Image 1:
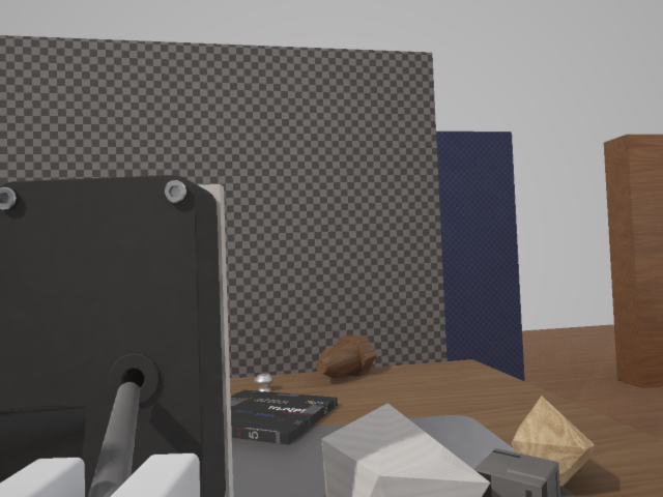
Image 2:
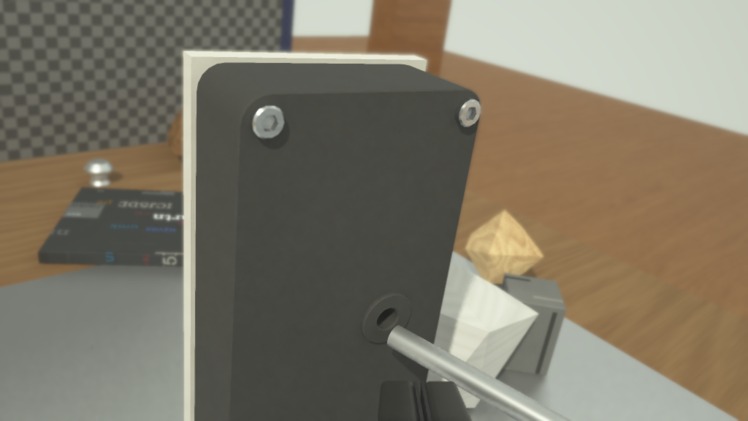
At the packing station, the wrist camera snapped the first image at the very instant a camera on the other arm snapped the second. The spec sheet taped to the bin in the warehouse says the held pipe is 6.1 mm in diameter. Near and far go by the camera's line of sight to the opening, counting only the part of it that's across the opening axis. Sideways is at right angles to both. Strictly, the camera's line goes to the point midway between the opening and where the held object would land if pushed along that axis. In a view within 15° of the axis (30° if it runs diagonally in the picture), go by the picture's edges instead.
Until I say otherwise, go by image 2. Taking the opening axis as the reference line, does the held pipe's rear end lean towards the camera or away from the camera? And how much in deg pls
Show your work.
If it were straight, the held pipe would be seen about 51° from end-on
It's seen about 67° from end-on
Its rear end leans 67 - 51 = 16° away from the camera, so its tip points towards the camera
Answer: 16° away
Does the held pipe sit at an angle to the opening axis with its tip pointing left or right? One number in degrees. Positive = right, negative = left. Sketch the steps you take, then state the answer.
Tip at (394, 335)
30 mm back along its center line: (495, 393)
If it were straight, that would be at (467, 410)
The difference has a component of 32.5 px right
At about 4.32 px/mm, that's 32.5 / 4.32 = 7.5 mm
Its rear end leans asin(7.5 / 30) = 14° that way, so its tip points left
Answer: -14
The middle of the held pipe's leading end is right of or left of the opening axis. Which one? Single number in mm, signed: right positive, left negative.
-1.9
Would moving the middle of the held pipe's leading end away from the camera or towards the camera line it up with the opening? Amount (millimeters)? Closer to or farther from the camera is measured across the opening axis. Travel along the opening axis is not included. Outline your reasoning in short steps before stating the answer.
Image 2: tip at (394, 335), opening at (388, 319)
Image 1: tip at (128, 392), opening at (133, 379)
Let g be the gap along the axis, d the offset away from image 2's camera, and s the offset to the right in image 2
s ≈ -1.9 mm
In image 2 it looks 4.1 mm out along the axis: 0.76 g + 0.65 d + 0.01 s = 4.1
In image 1 it looks 2.6 mm across the axis (down is positive): 0.97 d - 0.26 s = 2.6
Solving: g = 3.6 mm, d = 2.2 mm
Answer: 2.2 mm towards
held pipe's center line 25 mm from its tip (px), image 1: (123, 420)
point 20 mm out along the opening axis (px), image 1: (99, 399)
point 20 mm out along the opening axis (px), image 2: (433, 364)
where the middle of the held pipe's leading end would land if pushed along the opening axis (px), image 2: (386, 328)
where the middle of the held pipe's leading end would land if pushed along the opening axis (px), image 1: (133, 389)
